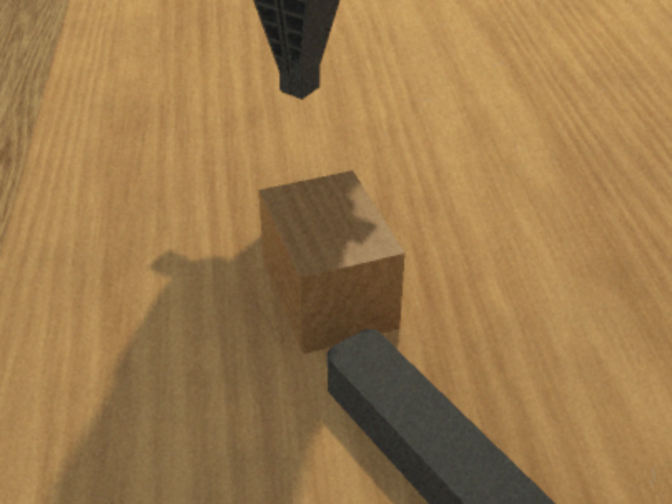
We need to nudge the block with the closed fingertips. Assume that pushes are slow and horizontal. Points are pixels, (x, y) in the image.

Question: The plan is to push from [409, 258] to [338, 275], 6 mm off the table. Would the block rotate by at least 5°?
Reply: Yes.
